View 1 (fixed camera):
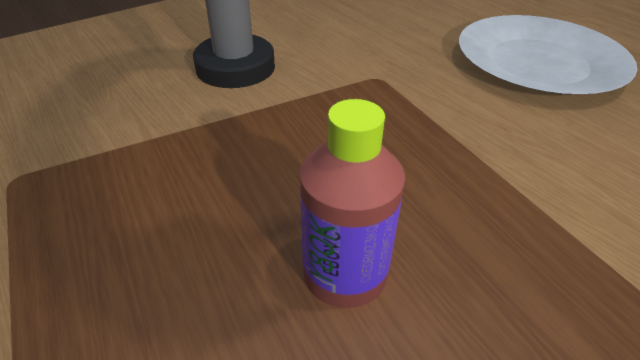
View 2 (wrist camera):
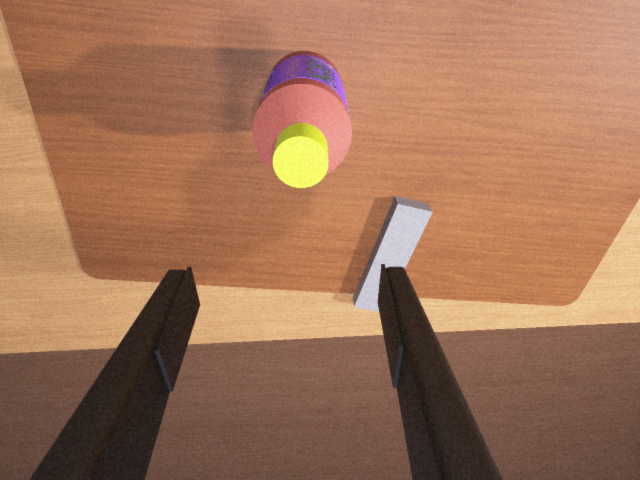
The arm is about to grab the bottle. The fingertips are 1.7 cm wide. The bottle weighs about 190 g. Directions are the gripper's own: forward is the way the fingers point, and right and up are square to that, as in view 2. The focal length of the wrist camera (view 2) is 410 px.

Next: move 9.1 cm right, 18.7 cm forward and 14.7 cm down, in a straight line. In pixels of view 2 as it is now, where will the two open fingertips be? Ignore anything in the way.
(372, 269) and (439, 268)

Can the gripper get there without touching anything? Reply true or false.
true

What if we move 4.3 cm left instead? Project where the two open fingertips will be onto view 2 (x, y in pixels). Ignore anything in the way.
(67, 287) and (251, 285)

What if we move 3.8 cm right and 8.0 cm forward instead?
(310, 176) and (433, 174)

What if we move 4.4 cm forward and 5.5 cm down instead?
(236, 310) and (359, 308)

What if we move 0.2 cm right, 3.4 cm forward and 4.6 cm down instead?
(235, 312) and (365, 310)

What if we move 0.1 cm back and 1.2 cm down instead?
(201, 313) and (375, 310)

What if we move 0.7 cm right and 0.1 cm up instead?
(215, 283) and (399, 280)

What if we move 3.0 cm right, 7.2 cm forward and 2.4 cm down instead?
(296, 226) and (415, 224)

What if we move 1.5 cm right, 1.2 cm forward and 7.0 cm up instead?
(216, 49) and (453, 46)
